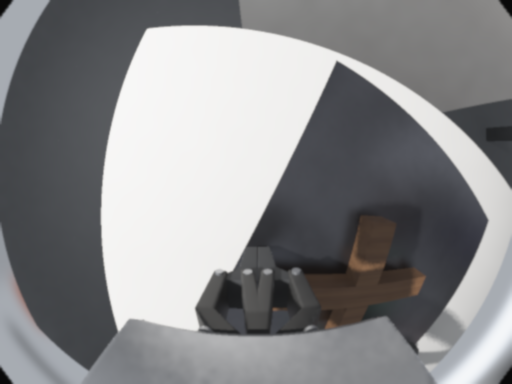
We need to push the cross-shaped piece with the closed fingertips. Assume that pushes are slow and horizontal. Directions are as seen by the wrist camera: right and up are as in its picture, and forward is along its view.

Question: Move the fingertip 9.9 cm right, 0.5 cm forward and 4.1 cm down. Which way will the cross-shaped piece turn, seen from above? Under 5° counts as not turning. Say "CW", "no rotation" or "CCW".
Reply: no rotation

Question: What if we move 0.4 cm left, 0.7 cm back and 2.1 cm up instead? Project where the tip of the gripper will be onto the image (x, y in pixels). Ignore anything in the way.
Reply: [252, 234]

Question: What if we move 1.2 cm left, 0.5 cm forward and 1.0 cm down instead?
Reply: [242, 268]

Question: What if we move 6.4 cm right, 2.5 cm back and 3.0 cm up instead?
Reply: [357, 222]
